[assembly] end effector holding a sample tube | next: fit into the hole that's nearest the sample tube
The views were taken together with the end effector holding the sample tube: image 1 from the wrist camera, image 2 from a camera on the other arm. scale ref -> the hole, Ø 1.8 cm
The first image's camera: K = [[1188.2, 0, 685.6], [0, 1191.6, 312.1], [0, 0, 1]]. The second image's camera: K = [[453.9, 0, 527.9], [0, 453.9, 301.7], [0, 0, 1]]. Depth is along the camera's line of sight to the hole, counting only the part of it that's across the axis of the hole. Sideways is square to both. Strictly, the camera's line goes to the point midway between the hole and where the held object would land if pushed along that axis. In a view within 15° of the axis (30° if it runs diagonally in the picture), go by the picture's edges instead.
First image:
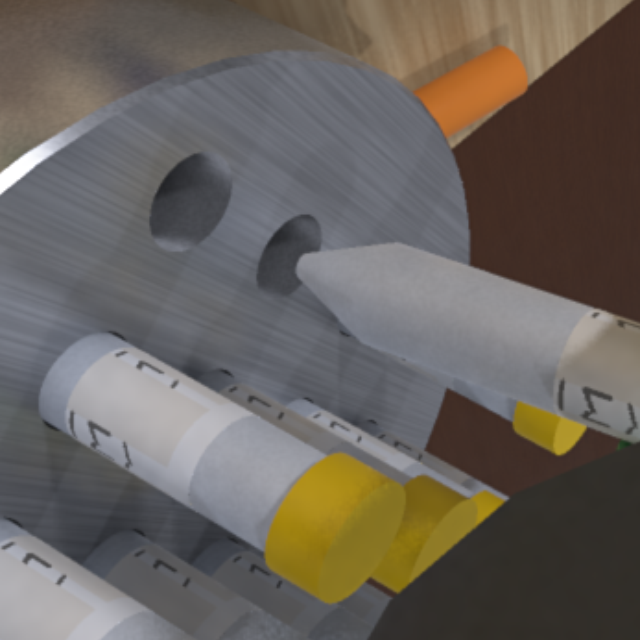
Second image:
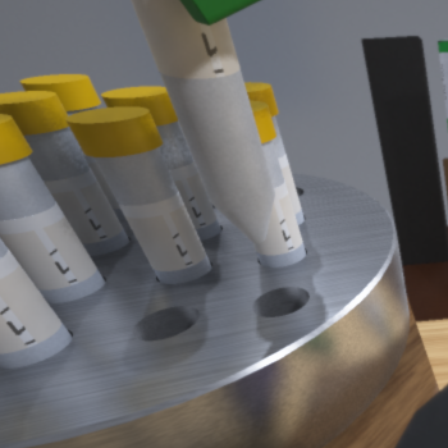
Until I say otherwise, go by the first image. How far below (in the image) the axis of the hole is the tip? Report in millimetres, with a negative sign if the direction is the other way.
0.8
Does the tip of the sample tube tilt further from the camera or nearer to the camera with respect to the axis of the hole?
Further
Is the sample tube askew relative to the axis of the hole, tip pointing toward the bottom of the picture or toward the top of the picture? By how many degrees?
Down, 7°
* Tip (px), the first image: (304, 265)
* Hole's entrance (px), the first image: (192, 202)
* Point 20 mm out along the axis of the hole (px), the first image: (287, 251)
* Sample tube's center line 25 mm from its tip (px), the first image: (437, 312)
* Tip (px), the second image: (258, 239)
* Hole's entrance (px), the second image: (281, 301)
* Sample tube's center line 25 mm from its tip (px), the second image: (232, 164)
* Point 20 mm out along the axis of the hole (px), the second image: (263, 250)
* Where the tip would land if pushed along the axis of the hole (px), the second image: (280, 300)
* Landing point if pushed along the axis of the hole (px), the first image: (191, 207)
